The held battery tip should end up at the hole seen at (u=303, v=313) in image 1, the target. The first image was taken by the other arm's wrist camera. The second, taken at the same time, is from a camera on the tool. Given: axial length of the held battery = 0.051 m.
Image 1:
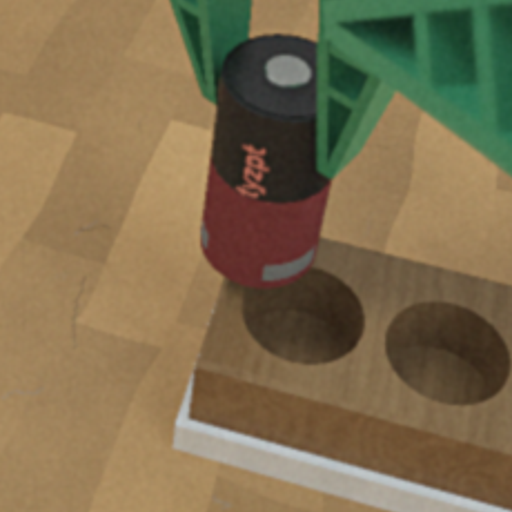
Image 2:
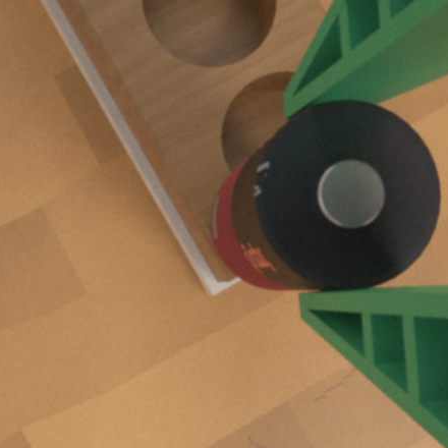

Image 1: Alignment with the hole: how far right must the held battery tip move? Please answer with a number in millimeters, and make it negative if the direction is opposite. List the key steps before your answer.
Tip at (257, 242), hole at (303, 313)
Gap along the axis ≈ 5.5 mm
Pushed straight in, it lands at (255, 259)
Its miss has a component of 57.5 px left
Scale that way ≈ 4.57 px/mm
Offset = 57.5 / 4.57 = 12.6 mm
Final answer: 12.6
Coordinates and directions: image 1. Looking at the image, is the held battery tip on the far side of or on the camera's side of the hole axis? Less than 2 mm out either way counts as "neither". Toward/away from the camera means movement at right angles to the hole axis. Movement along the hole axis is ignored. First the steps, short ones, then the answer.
Image 1: tip at (257, 242), hole at (303, 313)
Image 2: tip at (277, 223), hole at (287, 138)
Let g be the gap along the axis, d the offset away from image 1's camera, and s the offset to the right in image 1
s ≈ -12.6 mm
In image 1 it looks 12.6 mm out along the axis: 0.63 g + 0.77 d + 0.03 s = 12.6
In image 2 it looks -11.5 mm out along the axis: 0.26 g - 0.96 d + 0.1 s = -11.5
Solving: g = 5.7 mm, d = 12.2 mm
Final answer: far side
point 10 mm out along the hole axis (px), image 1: (309, 283)
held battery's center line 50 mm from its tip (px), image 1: (287, 74)
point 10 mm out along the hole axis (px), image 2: (298, 129)
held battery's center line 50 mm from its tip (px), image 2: (349, 194)
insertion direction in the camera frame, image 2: [-0.10, 0.01, 0.99]
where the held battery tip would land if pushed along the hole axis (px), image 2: (272, 225)
